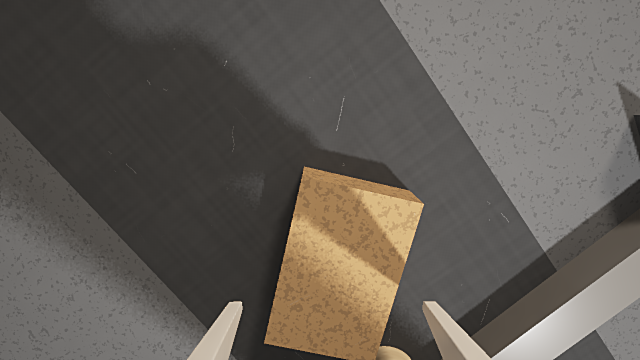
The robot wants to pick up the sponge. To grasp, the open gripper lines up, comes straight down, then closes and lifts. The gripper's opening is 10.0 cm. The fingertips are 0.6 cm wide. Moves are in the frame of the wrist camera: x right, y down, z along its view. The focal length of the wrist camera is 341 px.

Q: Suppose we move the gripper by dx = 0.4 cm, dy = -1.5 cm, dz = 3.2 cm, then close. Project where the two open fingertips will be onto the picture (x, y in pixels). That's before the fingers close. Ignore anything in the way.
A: (259, 264) and (414, 264)

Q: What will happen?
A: It's held firmly, and lifts cleanly.

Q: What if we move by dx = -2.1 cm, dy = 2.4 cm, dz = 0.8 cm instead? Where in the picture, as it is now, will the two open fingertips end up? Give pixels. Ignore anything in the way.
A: (208, 342) and (381, 341)

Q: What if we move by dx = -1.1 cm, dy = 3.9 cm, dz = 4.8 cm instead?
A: (241, 336) and (385, 336)

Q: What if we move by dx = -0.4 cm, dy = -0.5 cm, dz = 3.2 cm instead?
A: (246, 280) and (401, 279)
